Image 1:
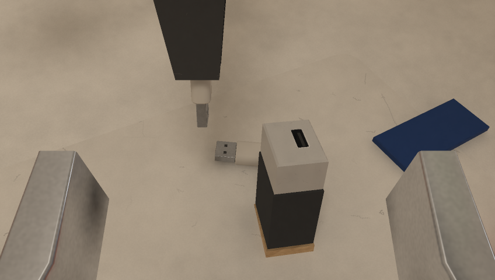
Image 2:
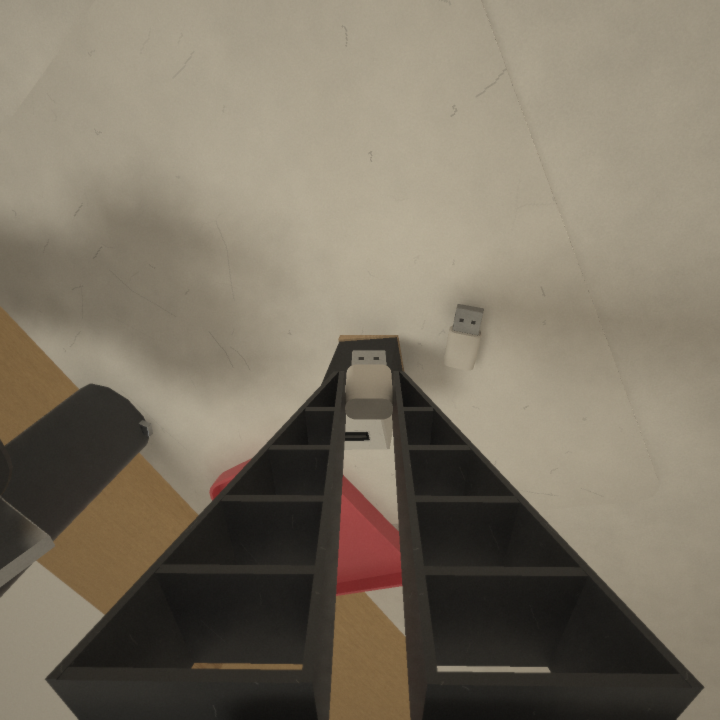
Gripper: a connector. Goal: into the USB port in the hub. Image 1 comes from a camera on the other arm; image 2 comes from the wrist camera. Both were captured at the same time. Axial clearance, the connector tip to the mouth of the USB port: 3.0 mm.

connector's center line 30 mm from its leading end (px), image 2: (369, 406)
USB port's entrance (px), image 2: (354, 436)
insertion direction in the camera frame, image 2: [0.18, -0.55, 0.82]
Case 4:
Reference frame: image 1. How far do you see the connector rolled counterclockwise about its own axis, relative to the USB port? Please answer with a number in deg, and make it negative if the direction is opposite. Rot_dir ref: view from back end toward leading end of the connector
-10
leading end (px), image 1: (203, 121)
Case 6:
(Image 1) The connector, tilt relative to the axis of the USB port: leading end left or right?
right
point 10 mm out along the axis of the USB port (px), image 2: (350, 453)
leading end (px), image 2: (368, 355)
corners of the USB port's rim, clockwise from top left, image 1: (290, 130), (301, 129), (309, 146), (297, 147)
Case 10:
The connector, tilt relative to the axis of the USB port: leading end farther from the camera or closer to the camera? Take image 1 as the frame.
closer
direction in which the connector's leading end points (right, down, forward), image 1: [-0.01, 0.86, 0.51]
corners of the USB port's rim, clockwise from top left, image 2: (339, 432), (367, 431), (370, 440), (341, 441)
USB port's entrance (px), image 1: (299, 138)
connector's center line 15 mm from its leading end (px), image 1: (201, 90)
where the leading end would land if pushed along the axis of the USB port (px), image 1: (203, 126)
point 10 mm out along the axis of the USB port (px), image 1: (302, 120)
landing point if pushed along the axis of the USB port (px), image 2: (370, 351)
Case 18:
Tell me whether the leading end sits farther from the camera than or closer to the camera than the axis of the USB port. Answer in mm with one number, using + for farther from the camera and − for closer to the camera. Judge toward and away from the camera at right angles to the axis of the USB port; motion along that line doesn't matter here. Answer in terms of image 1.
+5
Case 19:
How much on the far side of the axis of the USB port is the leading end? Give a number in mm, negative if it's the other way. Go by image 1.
+5
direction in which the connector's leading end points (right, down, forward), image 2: [0.02, -0.53, 0.85]
